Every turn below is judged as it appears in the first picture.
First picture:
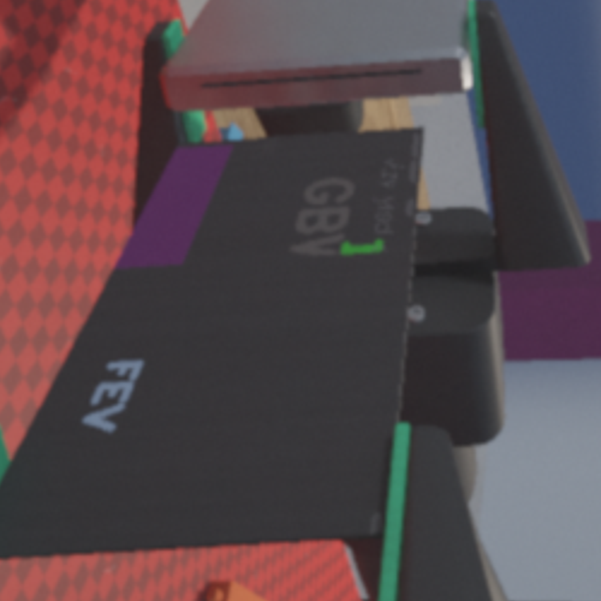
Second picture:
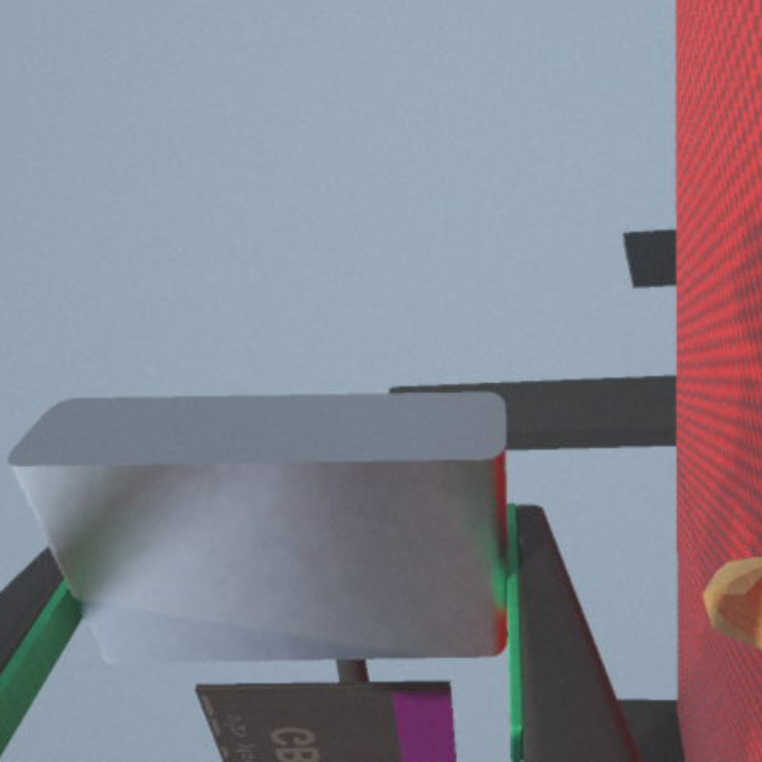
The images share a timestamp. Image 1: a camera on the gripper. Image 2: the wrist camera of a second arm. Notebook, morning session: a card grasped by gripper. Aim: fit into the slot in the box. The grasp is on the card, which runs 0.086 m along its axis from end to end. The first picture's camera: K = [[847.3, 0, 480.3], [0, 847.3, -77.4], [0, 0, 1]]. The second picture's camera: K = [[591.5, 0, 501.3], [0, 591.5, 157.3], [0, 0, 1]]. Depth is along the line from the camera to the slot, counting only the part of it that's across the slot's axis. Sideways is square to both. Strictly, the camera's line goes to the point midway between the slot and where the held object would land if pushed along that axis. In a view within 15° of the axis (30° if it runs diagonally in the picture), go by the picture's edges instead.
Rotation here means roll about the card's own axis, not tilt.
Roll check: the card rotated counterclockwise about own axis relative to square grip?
yes
